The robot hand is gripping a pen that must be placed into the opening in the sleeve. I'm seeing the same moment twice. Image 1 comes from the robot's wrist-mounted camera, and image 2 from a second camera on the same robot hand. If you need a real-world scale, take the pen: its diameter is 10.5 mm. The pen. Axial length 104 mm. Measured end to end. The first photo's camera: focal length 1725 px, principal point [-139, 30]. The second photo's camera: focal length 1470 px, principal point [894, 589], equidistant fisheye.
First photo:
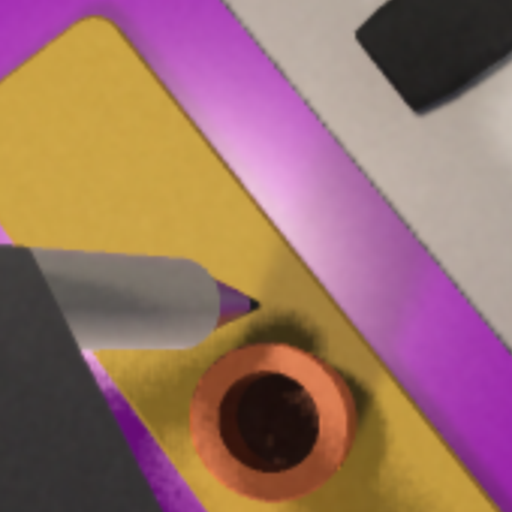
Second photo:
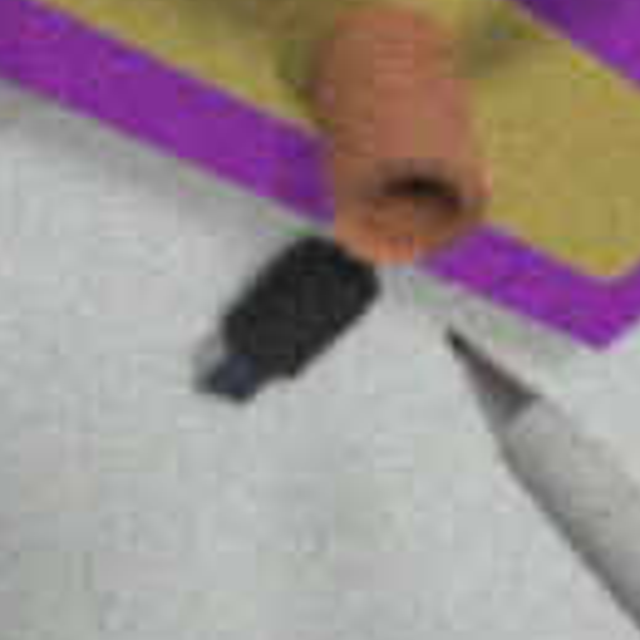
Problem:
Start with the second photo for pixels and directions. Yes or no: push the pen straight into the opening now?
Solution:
No. Tilt the pen's tail end 20.0° left and 3.2° farther from the camera, pivoting on its leading end. Move the pen 1.1 mm left and 14.4 mm closer to the camera. Then push it straight in.
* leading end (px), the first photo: [257, 305]
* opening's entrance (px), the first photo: [268, 421]
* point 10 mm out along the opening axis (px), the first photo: [261, 422]
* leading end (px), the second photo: [447, 330]
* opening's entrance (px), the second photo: [411, 211]
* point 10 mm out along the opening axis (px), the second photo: [424, 269]
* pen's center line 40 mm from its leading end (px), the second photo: [621, 538]
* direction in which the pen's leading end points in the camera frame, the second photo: [-0.65, -0.68, 0.34]
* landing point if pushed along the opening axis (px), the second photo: [436, 282]
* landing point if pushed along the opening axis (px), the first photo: [262, 308]
